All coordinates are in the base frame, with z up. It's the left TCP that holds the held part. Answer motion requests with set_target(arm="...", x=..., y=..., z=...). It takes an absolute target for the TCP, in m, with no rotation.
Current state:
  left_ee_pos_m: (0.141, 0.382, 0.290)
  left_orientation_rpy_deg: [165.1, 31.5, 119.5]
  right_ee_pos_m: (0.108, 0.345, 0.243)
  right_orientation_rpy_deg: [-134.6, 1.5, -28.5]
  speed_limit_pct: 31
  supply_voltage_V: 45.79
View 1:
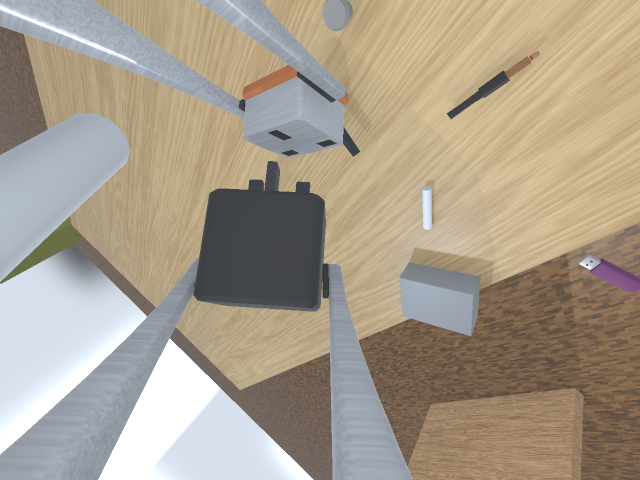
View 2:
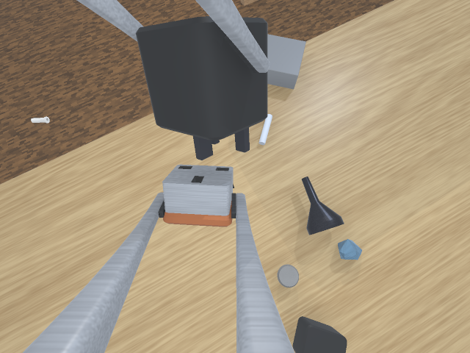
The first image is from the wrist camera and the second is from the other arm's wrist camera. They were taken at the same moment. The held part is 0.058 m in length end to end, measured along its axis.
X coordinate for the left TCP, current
0.141 m
